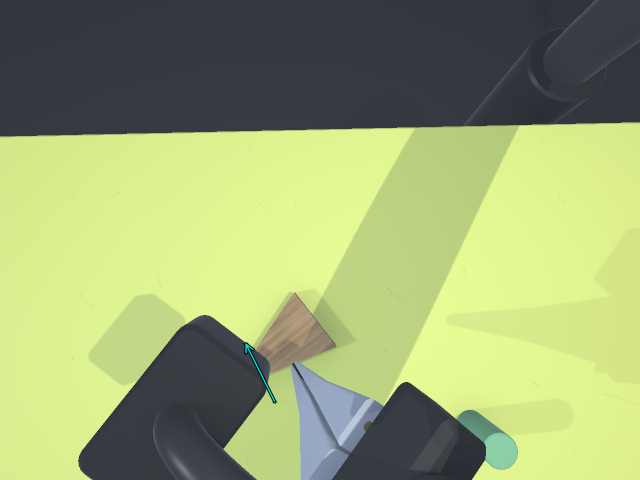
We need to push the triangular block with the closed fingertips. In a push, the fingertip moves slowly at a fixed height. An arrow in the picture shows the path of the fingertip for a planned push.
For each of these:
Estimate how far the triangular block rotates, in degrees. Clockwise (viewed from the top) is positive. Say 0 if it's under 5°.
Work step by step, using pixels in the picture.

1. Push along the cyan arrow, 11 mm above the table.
Center of mass: (287, 341)
Path: (274, 401) to (246, 344)
Looking along the push, its line passes 38 mm left of the center of mass.
Pushing on the left turns it clockwise.
Answer: 35
